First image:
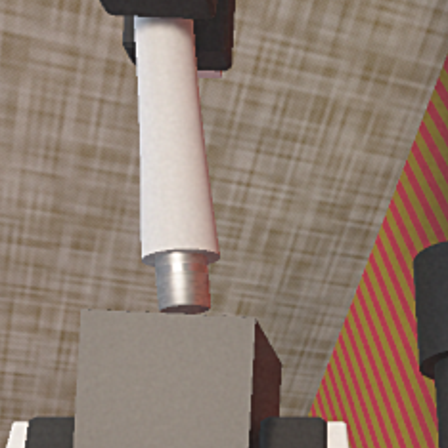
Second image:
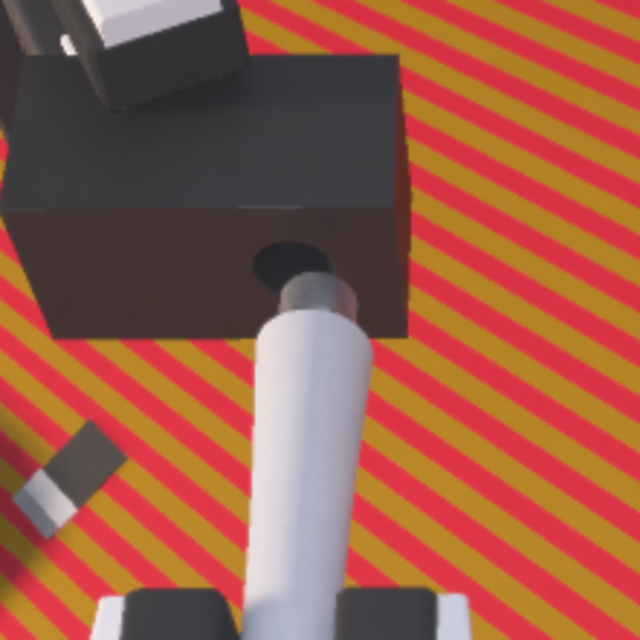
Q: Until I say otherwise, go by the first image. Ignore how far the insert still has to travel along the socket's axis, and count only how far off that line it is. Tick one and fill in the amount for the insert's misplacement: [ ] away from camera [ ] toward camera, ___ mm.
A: Away from camera, 2.8 mm
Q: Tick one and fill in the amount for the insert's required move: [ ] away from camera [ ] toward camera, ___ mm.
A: Toward camera, 2.8 mm
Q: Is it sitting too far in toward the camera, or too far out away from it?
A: Too far out away from it
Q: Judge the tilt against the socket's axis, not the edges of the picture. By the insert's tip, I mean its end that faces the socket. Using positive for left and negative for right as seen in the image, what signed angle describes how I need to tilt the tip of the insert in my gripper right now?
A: 7°
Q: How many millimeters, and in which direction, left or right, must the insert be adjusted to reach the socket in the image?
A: 1.7 mm, right
